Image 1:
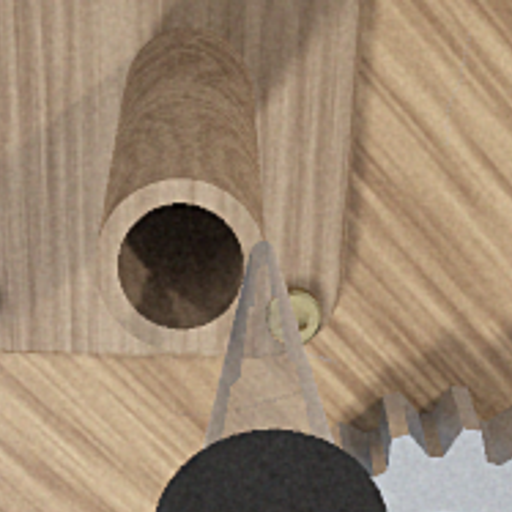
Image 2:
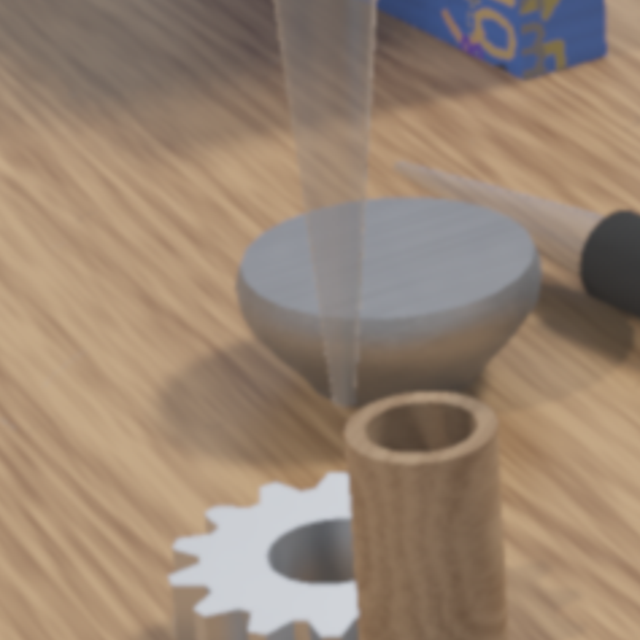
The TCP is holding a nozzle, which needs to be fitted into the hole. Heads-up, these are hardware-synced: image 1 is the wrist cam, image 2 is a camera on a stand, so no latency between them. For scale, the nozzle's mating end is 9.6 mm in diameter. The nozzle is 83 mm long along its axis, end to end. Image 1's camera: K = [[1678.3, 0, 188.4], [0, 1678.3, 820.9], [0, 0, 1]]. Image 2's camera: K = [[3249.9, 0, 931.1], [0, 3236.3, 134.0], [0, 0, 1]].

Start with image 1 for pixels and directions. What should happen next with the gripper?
Move the nozzle 6.4 mm left and 2.0 mm away from the camera. Then push it straight in.
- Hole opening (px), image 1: x=180, y=267
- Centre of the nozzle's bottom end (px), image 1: x=262, y=253
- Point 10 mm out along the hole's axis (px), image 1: x=178, y=312
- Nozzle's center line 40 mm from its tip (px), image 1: x=269, y=492
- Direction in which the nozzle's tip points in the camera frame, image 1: [0.03, -0.62, 0.79]
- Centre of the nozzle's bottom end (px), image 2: x=344, y=402
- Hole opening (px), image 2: x=421, y=427
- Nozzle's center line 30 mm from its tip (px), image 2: x=329, y=90
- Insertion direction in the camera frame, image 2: [-0.01, 0.92, 0.39]
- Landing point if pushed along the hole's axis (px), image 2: x=346, y=431
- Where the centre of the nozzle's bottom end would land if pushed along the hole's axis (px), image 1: x=261, y=240
